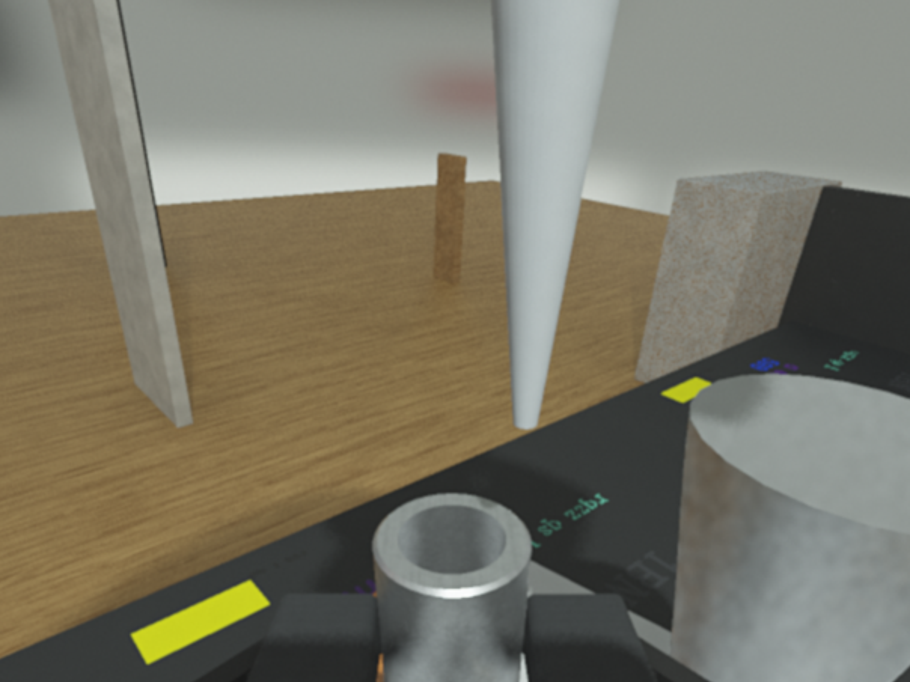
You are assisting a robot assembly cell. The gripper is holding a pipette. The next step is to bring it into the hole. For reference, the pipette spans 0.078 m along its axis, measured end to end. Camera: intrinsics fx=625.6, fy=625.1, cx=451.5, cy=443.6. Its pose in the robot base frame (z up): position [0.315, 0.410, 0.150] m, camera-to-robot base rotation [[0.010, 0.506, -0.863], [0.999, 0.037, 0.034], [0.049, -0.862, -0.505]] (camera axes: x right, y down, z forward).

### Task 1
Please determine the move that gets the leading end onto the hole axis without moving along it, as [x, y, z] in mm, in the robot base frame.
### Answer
[-4.4, -5.6, -0.2]
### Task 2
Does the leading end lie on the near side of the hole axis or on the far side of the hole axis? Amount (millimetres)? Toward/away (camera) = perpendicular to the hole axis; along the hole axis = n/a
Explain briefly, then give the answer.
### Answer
Leading end at (525, 422), hole at (452, 537)
Gap along the axis ≈ 14.9 mm
Pushed straight in, it lands at (514, 568)
Its miss has a component of 28.2 px to the near side
Scale that way ≈ 7.06 px/mm
Offset = 28.2 / 7.06 = 4.0 mm
So: Near side, 4.0 mm
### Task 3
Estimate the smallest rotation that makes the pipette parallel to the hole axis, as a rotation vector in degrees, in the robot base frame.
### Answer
[0, 0, 0]
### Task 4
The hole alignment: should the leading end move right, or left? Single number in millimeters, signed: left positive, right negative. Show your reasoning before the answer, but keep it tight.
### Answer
Leading end at (525, 422), hole at (452, 537)
Gap along the axis ≈ 14.9 mm
Pushed straight in, it lands at (514, 568)
Its miss has a component of 63.8 px right
Scale that way ≈ 10.77 px/mm
Offset = 63.8 / 10.77 = 5.9 mm
So: 5.9
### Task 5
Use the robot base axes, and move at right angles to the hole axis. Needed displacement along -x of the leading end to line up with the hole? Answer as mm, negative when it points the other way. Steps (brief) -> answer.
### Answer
Move right ≈ -5.9 mm, along [0.07, 1.00, 0.05]
Move to the far side ≈ 4.0 mm, along [-1.00, 0.07, 0.01]
x: -5.9 × 0.07 + 4.0 × -1.0 = -4.4 mm
So: 4.4
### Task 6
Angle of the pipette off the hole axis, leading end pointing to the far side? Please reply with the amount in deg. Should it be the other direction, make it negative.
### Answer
0
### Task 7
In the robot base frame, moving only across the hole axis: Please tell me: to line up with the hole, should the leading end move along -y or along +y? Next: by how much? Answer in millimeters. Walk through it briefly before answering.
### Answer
Move right ≈ -5.9 mm, along [0.07, 1.00, 0.05]
Move to the far side ≈ 4.0 mm, along [-1.00, 0.07, 0.01]
y: -5.9 × 1.0 + 4.0 × 0.07 = -5.6 mm
So: -y, 5.6 mm
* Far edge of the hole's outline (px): (455, 505)
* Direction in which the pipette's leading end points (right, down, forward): [0.00, 0.86, 0.51]
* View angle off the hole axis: 51°
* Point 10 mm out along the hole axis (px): (452, 447)
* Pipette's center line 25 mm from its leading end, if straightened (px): (551, 41)
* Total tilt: 0°
